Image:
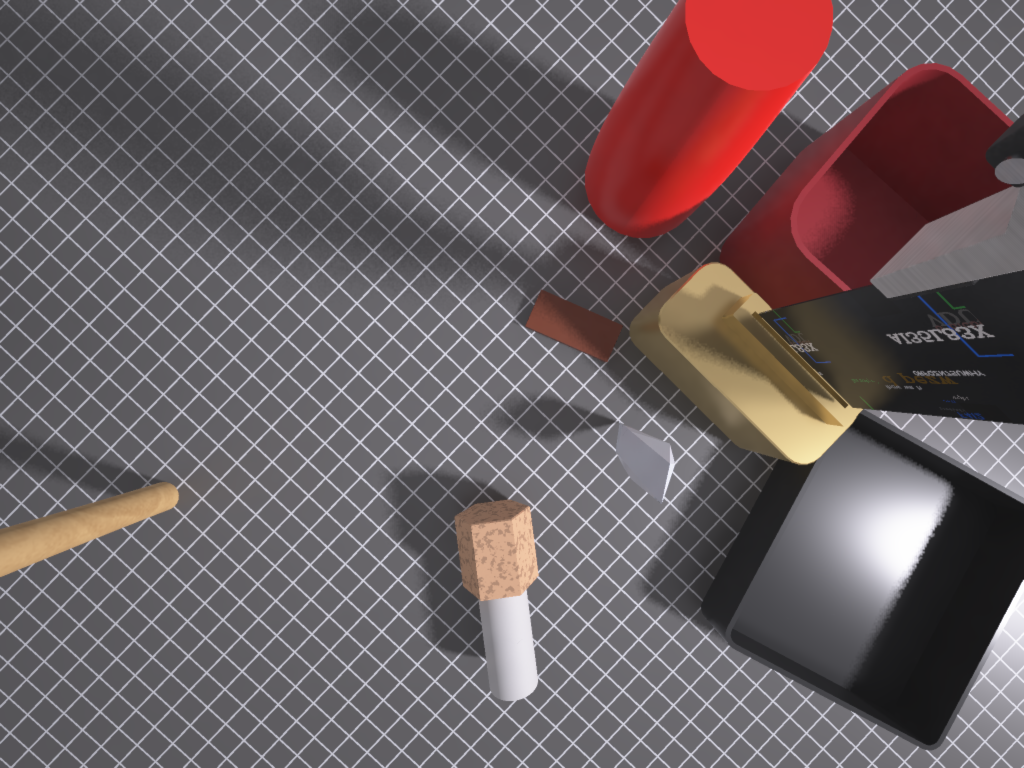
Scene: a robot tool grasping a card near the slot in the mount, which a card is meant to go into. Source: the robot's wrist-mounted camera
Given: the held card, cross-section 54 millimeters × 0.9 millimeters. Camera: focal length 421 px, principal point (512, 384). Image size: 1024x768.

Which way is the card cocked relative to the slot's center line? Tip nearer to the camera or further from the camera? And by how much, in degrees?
further, 2°

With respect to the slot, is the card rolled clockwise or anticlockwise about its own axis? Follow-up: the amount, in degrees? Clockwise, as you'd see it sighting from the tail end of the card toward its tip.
0°
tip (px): (806, 360)
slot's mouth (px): (800, 360)
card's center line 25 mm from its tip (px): (856, 357)
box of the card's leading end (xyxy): [760, 315, 851, 405]
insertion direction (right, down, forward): [-0.03, -0.01, 1.00]
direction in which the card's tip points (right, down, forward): [0.01, -0.02, 1.00]
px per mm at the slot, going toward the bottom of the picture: 2.4
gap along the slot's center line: 3.1 mm
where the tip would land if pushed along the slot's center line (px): (800, 360)
